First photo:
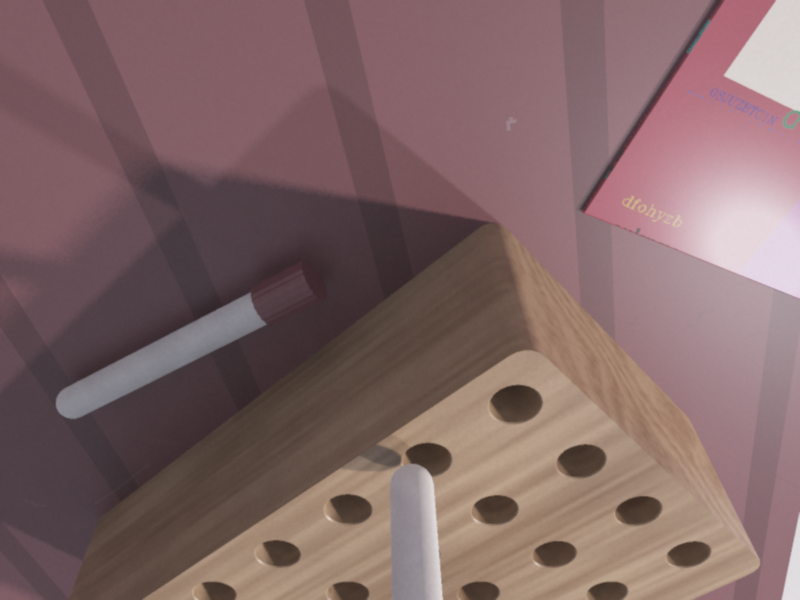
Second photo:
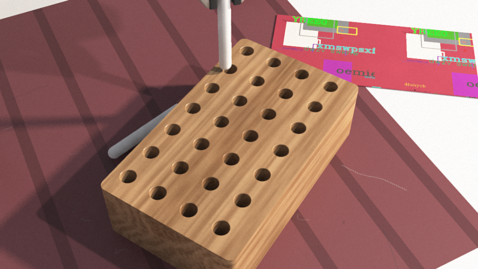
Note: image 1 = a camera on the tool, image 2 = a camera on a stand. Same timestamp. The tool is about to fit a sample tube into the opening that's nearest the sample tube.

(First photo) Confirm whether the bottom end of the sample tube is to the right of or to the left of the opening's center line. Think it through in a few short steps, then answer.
Tip at [410, 469], opening at [426, 460]
Gap along the axis ≈ 1.8 mm
Pushed straight in, it lands at [410, 462]
Its miss has a component of 16.3 px left
Scale that way ≈ 5.09 px/mm
Offset = 16.3 / 5.09 = 3.2 mm
=> left
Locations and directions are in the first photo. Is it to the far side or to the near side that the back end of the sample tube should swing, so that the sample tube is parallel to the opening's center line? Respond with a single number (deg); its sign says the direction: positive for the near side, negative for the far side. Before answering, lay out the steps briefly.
If it were straight, the sample tube would be seen about 49° from end-on
It's seen about 49° from end-on
Its back end leans 49 - 49 = 0°
=> 0
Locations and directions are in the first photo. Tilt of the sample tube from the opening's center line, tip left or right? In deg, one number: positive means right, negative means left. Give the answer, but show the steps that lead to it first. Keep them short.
Tip at [410, 469]
20 mm back along its center line: [415, 560]
If it were straight, that would be at [415, 560]
The difference has a component of 0.5 px left
At about 5.81 px/mm, that's 0.5 / 5.81 = 0.1 mm
Its back end leans asin(0.1 / 20) = 0° that way
=> 0
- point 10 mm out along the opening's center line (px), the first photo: [429, 502]
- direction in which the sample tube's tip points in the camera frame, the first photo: [-0.02, -0.59, 0.81]
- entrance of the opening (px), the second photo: [229, 68]
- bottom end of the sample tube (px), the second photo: [225, 68]
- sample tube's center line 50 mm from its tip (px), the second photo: [223, 8]
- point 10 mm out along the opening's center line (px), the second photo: [229, 57]
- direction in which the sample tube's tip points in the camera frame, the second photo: [0.00, 0.65, 0.76]
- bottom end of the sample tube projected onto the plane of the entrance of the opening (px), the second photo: [225, 70]
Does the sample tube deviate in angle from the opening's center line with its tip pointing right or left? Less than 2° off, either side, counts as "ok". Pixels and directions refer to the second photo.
ok
